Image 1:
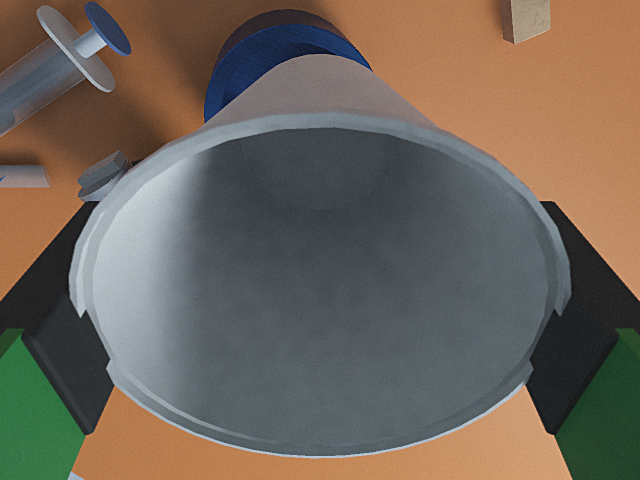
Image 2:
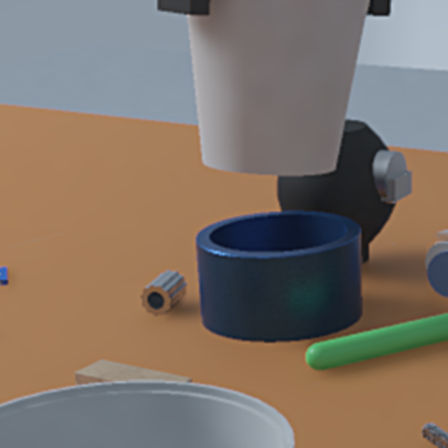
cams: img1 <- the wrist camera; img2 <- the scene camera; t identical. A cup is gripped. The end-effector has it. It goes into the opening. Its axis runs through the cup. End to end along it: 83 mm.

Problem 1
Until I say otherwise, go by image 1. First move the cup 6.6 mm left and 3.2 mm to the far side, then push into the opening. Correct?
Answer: No. Swing the cup's back end 7.2° right, pivoting on its tip. Then make that move, and guide it straight in.
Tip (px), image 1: (320, 141)
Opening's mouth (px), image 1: (295, 123)
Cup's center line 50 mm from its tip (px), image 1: (320, 230)
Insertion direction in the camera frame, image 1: [-0.13, -0.59, 0.80]
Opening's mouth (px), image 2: (277, 232)
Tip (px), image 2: (269, 164)
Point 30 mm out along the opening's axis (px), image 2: (274, 160)
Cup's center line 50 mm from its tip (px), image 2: (275, 33)
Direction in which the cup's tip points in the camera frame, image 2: [-0.04, 0.91, 0.41]
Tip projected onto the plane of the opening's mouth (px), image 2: (272, 237)
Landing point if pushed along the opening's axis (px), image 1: (310, 110)
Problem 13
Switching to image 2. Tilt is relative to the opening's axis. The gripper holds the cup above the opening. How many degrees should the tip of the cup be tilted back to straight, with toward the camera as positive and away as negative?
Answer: -4.6°
